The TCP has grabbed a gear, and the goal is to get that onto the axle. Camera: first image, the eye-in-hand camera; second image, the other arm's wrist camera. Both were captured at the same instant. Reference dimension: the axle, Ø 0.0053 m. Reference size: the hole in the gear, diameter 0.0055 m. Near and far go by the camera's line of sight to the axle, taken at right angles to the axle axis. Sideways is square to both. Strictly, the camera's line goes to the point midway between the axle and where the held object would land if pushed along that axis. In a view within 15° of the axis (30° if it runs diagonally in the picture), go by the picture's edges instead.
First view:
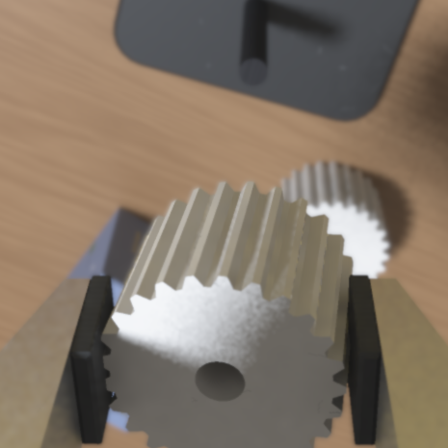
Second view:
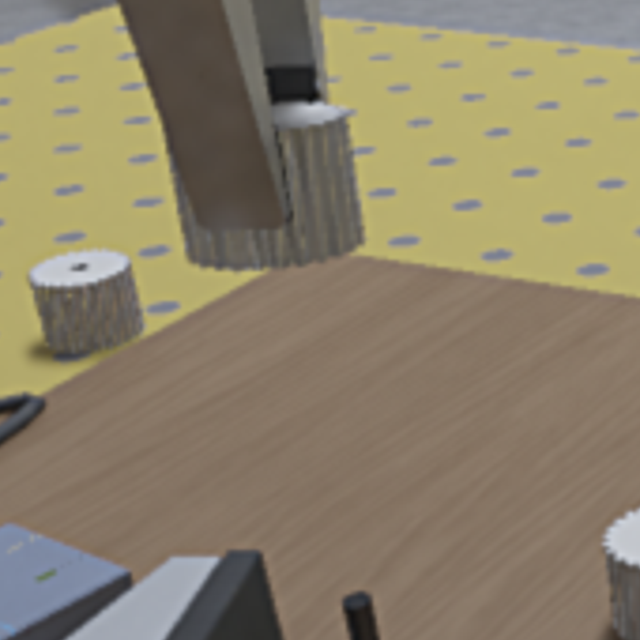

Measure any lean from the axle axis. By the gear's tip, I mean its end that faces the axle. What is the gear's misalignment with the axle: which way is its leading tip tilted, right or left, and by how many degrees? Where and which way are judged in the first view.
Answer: Right, 7 degrees
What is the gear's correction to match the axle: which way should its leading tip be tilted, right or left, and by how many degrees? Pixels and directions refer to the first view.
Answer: Left, 7 degrees
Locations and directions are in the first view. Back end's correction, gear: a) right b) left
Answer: a
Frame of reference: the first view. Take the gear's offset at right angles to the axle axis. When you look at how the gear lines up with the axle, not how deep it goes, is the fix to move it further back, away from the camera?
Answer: No
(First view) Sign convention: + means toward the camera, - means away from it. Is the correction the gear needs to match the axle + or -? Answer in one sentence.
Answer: The correction is +.
